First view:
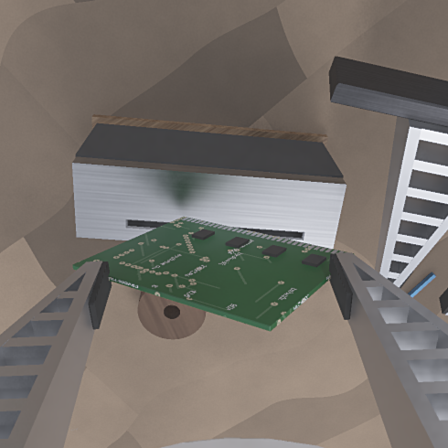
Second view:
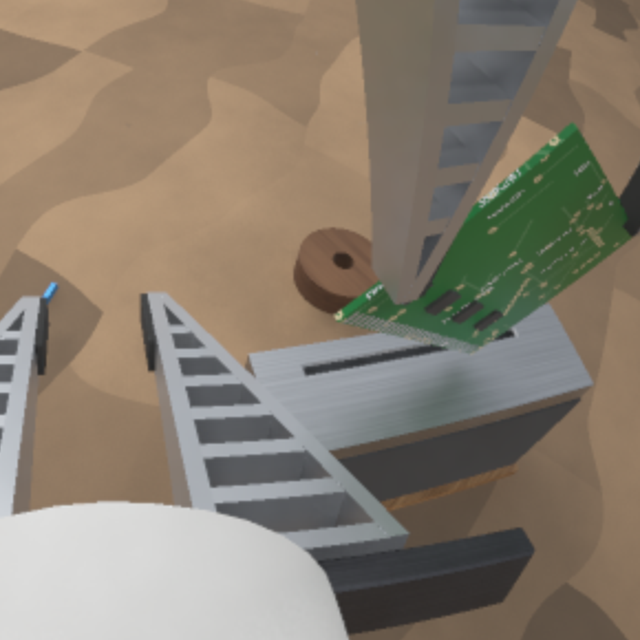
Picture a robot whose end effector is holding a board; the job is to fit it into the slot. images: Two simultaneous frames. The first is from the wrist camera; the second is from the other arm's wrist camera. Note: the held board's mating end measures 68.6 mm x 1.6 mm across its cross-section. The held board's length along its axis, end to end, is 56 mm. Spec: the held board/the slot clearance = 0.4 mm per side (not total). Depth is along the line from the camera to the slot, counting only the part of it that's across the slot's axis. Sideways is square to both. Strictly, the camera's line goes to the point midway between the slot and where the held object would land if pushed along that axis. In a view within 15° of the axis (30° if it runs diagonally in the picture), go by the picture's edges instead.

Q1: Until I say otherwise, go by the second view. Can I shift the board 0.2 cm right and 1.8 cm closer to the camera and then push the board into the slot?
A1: No. That move goes the wrong way. Swing the board's back end 23 degrees left and 27 degrees closer to the camera, pivoting on its leading end. Roll it 7 degrees clockwise, as seen from its back end. Shift the board 0.2 cm right and 1.8 cm farther from the camera. Then push it straight in.
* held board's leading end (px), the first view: (261, 235)
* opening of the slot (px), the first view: (216, 229)
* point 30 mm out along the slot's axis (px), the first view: (217, 266)
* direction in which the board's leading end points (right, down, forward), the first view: [0.54, -0.36, 0.76]
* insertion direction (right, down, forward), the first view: [-0.04, -0.52, 0.85]
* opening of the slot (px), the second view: (420, 349)
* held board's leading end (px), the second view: (416, 338)
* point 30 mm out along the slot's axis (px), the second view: (462, 278)
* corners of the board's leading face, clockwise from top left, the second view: (337, 316), (467, 349), (469, 354), (340, 323)
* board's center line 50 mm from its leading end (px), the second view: (591, 207)
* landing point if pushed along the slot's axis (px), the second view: (385, 389)
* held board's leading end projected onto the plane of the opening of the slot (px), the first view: (256, 210)
